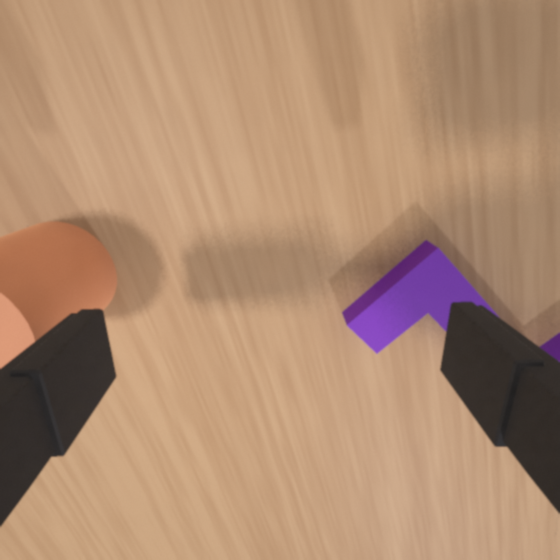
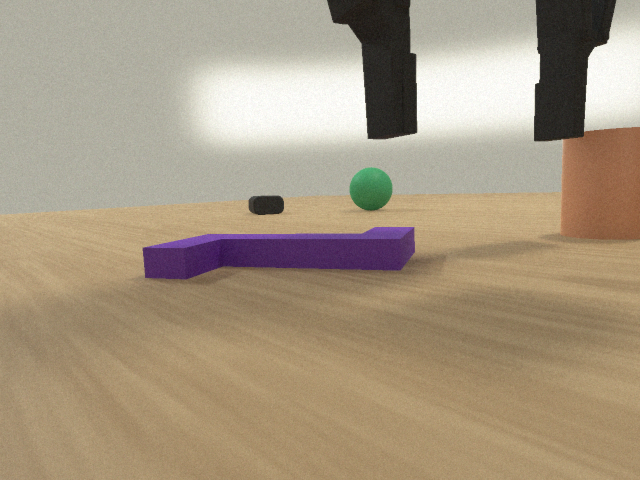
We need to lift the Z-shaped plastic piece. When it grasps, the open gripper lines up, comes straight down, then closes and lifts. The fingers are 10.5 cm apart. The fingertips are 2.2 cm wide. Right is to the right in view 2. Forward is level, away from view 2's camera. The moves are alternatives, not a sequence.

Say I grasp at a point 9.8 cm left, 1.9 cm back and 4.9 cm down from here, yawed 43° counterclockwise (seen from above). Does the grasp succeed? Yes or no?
Yes

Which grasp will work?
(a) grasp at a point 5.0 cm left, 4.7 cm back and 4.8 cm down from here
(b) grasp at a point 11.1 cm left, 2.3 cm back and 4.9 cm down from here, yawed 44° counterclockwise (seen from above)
(b)

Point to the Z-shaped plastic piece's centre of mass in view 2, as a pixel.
(292, 250)

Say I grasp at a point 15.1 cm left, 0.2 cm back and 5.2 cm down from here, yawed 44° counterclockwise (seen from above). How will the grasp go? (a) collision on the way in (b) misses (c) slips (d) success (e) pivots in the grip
d

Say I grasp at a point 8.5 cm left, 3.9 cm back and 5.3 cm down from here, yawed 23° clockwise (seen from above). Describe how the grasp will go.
A finger hits the Z-shaped plastic piece on the way in.

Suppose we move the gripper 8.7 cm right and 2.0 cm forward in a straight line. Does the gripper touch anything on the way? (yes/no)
yes

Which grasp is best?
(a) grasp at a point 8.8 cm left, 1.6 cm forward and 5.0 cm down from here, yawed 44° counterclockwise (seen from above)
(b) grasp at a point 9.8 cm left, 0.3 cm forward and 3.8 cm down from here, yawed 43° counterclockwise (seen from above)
(a)

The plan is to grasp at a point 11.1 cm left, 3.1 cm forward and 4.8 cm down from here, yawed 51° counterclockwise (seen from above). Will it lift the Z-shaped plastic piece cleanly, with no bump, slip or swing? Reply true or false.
false
